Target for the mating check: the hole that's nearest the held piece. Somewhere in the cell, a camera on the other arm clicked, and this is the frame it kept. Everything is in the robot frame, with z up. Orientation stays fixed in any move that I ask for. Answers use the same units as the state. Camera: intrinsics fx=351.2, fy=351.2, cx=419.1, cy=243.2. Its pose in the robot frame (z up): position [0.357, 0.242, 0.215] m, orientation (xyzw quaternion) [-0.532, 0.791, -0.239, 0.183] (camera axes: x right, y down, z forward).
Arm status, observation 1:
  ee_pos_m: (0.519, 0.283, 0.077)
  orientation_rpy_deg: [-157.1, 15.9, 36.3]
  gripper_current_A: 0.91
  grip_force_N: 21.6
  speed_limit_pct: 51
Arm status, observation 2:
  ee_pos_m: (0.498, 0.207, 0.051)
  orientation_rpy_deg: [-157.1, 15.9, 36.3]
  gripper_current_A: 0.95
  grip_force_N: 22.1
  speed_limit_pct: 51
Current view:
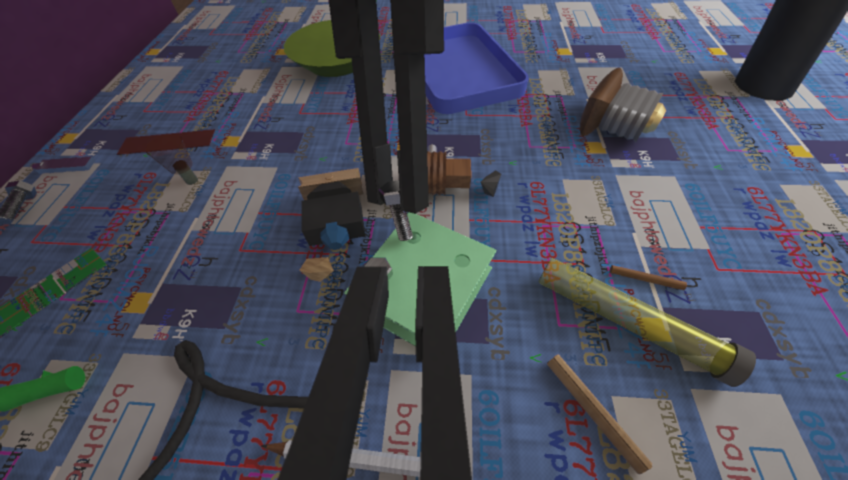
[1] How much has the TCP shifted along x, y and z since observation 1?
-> (-0.021, -0.076, -0.026)

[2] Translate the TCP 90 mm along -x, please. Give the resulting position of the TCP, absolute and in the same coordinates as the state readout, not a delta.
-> (0.408, 0.207, 0.051)
